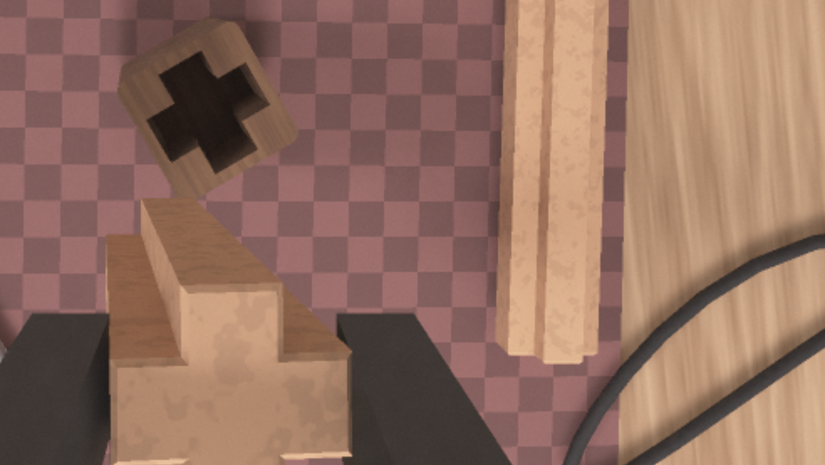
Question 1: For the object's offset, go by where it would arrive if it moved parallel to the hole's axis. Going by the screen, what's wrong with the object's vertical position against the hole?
It's low

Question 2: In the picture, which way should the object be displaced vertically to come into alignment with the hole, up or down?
Up

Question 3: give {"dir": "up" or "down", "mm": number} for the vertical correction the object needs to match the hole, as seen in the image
{"dir": "up", "mm": 29.7}

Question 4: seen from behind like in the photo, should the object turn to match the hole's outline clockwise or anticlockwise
anticlockwise

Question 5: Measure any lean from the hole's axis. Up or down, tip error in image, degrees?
Down 6°

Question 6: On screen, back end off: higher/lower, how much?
Higher, 6°

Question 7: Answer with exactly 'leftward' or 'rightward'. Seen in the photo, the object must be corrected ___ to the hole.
rightward

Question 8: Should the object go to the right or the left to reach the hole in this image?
The right

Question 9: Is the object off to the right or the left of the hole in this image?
The left

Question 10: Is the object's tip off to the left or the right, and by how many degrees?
The left, 2°

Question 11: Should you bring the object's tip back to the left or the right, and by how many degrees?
The right, 2°

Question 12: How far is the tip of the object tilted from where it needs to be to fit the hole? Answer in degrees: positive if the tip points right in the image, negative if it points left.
-2°
